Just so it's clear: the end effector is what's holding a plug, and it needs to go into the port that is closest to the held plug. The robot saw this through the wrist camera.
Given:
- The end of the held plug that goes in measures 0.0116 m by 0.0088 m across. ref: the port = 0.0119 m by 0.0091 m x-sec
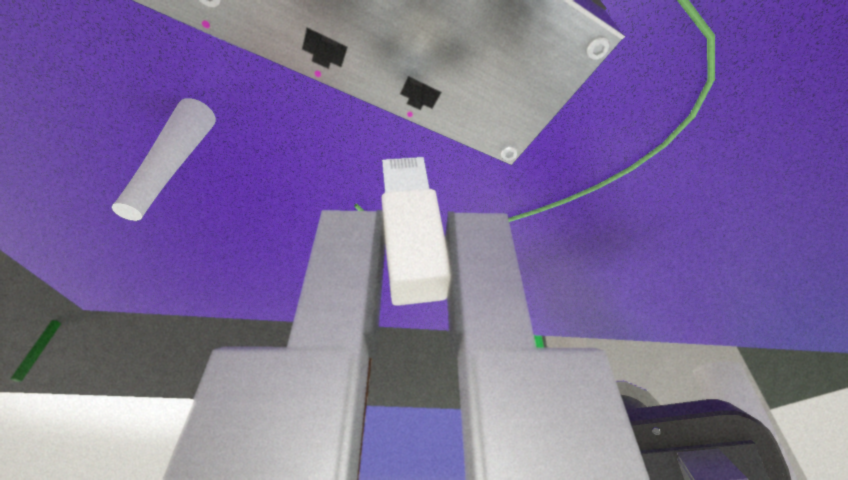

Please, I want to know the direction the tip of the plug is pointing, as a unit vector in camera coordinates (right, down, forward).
[-0.14, -0.83, 0.54]

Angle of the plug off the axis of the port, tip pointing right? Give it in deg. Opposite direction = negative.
-9

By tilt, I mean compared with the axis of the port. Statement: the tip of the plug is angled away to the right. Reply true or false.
false

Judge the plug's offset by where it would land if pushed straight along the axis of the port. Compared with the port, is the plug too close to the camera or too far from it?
Too far

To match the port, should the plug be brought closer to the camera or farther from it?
Closer

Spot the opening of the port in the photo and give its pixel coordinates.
[420, 93]

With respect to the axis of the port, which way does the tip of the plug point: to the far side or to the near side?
near side

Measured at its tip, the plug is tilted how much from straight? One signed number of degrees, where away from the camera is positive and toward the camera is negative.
-4°

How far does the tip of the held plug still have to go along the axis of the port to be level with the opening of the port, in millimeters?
27 mm

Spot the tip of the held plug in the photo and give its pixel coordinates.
[403, 166]

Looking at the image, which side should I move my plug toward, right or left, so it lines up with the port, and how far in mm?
Right, 4 mm

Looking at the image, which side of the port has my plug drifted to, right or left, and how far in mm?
Left, 4 mm

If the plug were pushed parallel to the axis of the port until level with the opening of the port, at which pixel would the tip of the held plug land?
[407, 114]

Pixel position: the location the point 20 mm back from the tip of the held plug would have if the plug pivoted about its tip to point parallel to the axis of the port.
[399, 217]

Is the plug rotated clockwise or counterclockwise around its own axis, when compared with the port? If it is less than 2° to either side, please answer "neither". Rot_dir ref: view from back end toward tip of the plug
counterclockwise

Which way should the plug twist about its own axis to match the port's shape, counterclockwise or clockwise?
clockwise
